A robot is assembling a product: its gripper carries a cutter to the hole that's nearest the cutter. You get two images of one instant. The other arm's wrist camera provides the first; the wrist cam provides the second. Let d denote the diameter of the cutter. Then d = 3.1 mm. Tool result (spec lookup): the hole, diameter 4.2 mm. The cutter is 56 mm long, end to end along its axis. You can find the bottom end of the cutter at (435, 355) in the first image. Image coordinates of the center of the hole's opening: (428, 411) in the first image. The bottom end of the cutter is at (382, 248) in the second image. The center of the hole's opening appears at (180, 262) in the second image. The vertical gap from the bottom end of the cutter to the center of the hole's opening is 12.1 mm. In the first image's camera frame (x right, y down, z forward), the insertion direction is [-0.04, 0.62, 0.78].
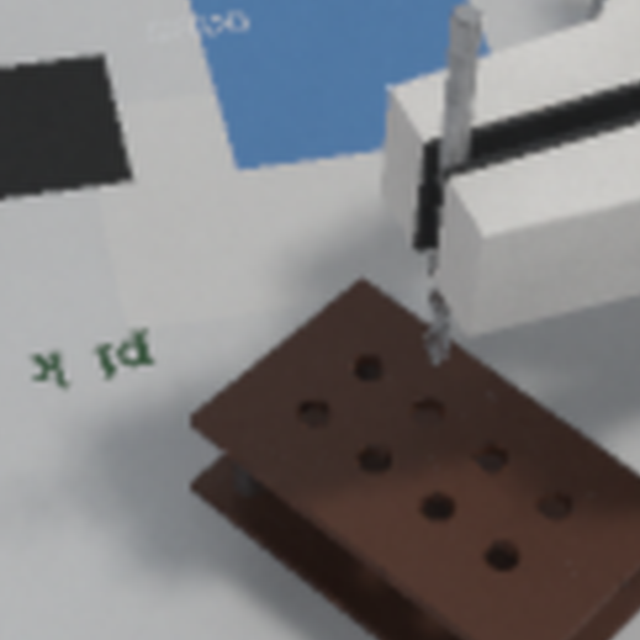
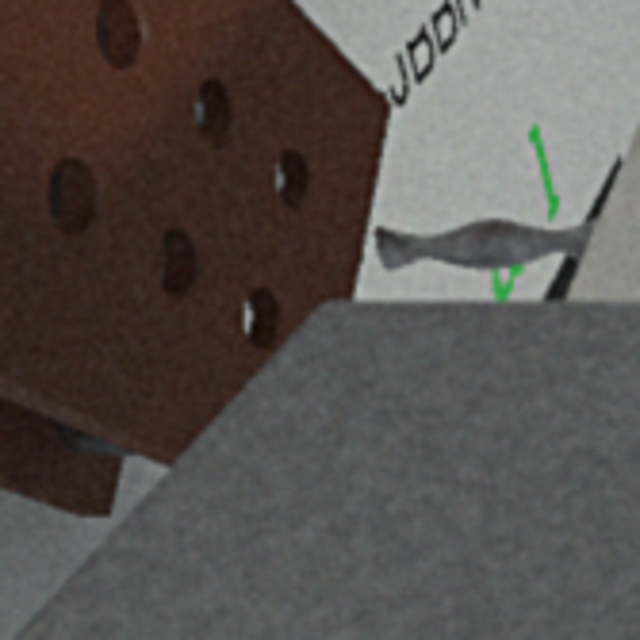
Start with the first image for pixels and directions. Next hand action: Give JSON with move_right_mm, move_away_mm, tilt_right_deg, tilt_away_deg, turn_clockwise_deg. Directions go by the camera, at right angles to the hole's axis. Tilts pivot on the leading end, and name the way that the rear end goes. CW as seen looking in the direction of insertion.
{"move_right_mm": 0.1, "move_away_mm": 0.9, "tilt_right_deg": 1, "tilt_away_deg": 2, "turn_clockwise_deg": 0}
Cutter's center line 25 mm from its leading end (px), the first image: (448, 218)
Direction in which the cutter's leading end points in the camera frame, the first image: [-0.01, 0.60, 0.80]
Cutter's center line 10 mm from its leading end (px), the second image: (550, 241)
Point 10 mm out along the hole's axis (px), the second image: (347, 262)
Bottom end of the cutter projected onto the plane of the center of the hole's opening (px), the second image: (178, 248)
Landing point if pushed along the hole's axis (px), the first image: (427, 417)
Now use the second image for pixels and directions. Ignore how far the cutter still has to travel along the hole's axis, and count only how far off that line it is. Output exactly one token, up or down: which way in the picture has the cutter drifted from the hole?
up
